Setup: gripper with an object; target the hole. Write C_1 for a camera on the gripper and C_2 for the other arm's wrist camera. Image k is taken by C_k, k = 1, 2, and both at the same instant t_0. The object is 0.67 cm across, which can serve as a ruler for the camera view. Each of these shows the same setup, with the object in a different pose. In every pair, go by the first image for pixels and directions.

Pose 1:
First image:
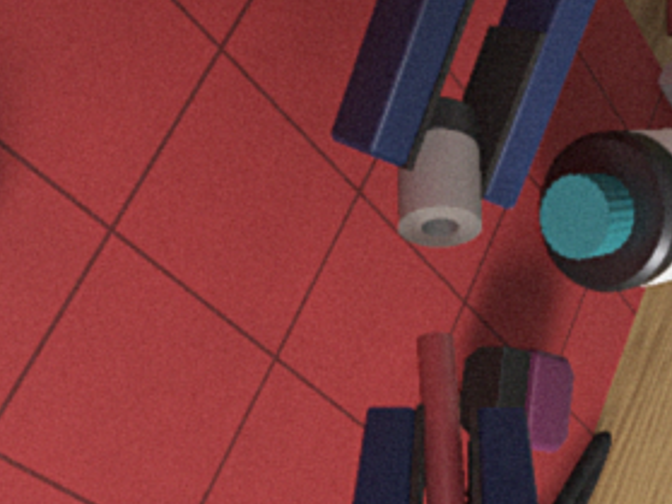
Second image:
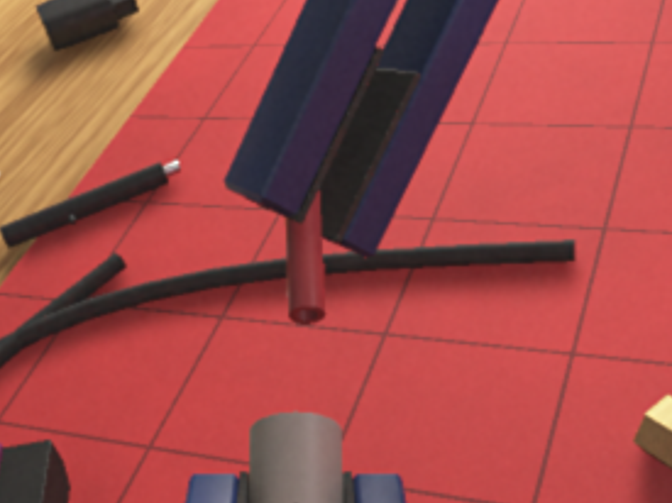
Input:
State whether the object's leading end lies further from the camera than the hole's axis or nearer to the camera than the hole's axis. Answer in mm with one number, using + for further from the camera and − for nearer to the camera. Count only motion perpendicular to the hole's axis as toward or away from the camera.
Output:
-1.4
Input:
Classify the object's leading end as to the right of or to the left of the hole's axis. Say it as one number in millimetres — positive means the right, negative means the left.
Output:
-1.5
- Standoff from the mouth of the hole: 22.9 mm

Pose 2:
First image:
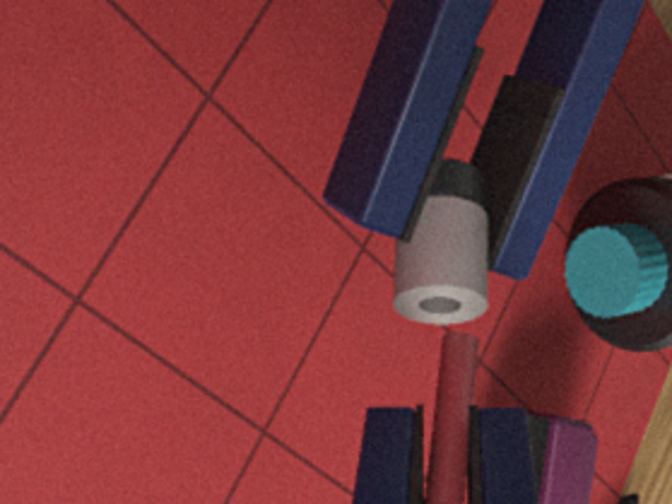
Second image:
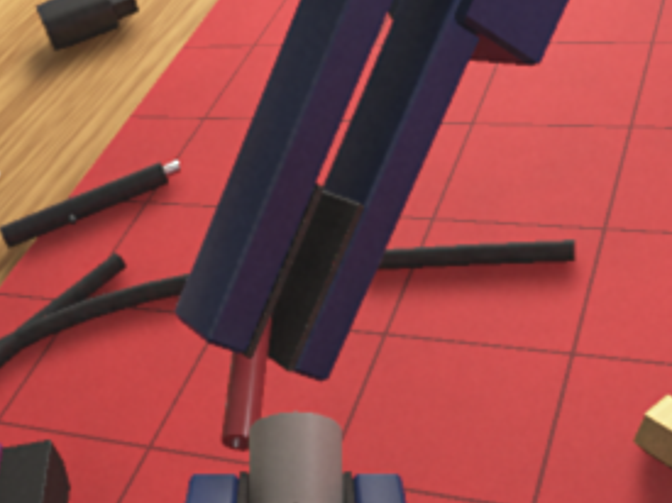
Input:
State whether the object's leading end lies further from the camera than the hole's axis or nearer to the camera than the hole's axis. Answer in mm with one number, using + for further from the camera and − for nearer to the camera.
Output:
12.0
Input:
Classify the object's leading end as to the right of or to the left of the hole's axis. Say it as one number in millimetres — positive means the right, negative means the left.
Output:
3.6
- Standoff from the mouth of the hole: 1.2 mm

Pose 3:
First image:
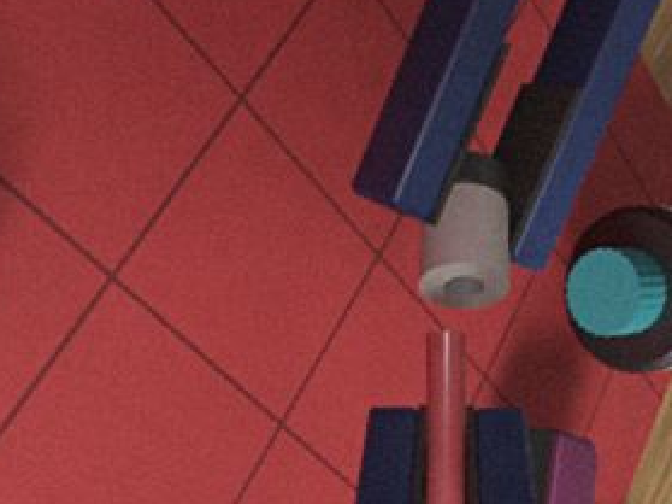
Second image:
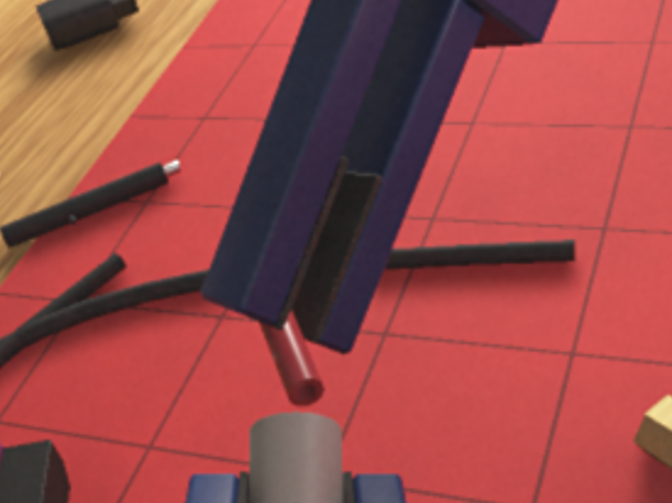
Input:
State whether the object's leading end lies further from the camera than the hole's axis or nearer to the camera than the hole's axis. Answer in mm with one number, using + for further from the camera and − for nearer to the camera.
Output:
0.7
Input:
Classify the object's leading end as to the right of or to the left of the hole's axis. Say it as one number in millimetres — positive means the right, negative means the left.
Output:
-3.0
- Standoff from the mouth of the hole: 8.6 mm

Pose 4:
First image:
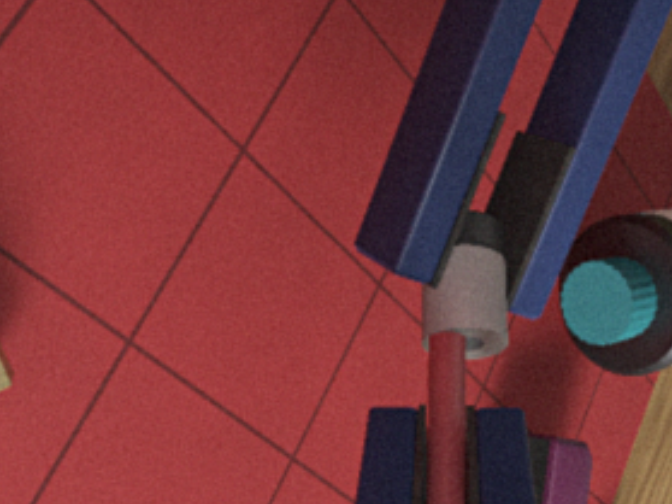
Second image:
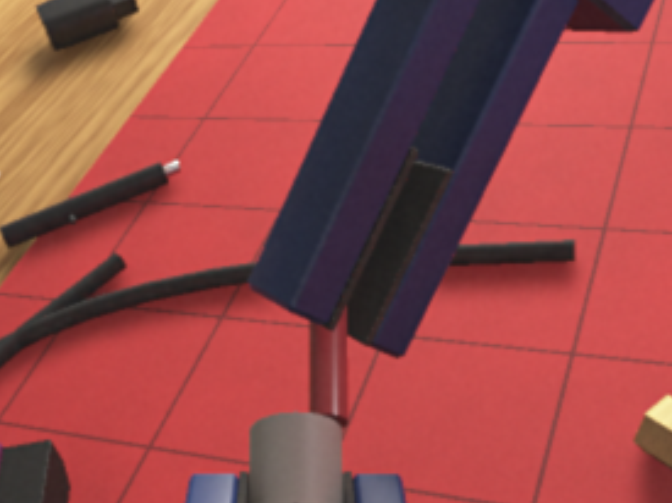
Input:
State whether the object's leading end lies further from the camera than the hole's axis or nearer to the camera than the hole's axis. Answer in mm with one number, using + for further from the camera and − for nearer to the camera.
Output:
-4.9
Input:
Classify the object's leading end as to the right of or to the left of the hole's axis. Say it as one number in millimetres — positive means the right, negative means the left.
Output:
-3.1
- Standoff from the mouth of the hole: 0.8 mm

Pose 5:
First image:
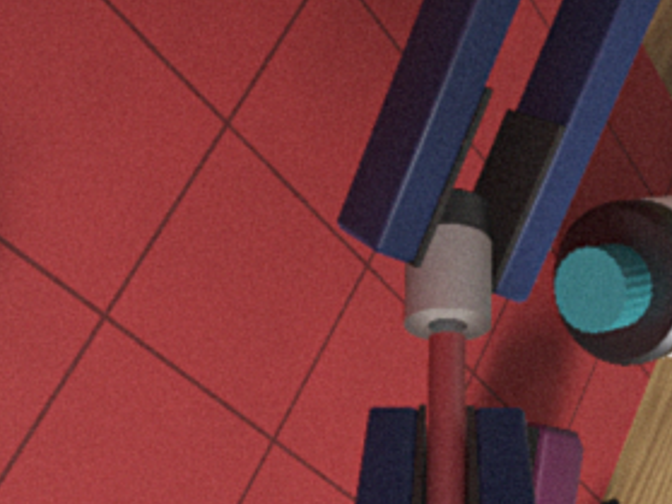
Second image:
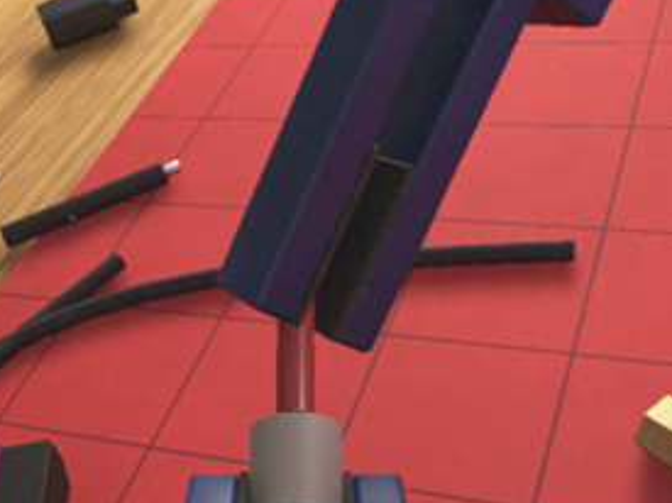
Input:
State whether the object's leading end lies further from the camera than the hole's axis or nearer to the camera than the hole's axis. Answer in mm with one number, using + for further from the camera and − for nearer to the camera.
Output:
0.0
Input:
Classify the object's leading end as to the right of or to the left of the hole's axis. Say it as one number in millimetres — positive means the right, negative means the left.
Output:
0.0
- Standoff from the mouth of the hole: 2.5 mm

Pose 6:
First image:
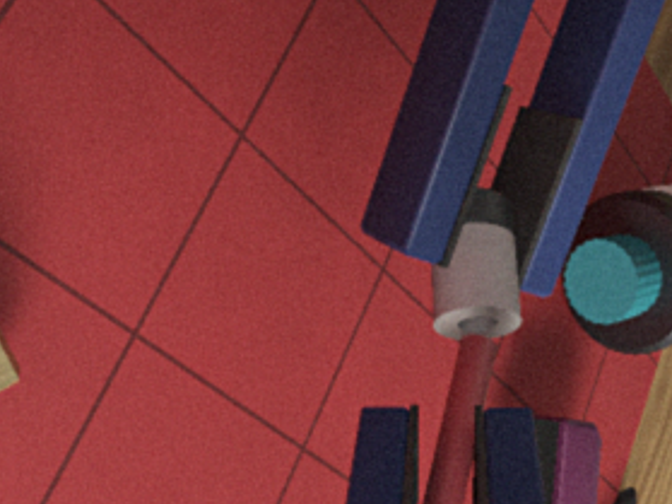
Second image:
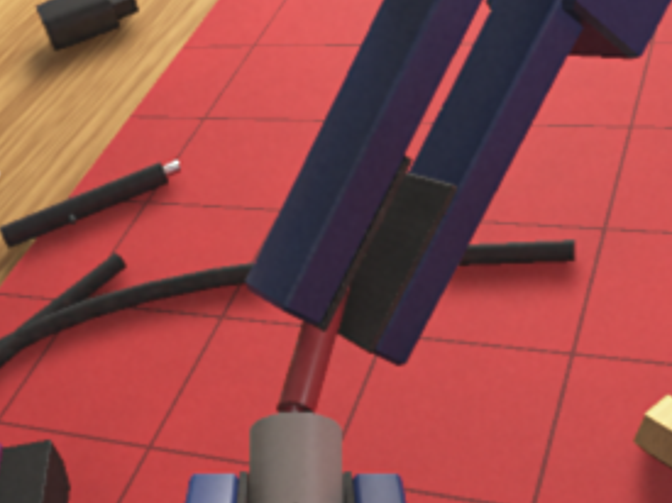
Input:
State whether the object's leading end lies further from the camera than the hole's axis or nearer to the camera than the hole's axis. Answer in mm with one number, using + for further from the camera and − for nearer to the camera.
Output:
0.0
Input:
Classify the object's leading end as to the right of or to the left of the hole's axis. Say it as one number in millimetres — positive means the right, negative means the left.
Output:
0.1
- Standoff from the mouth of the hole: 3.6 mm
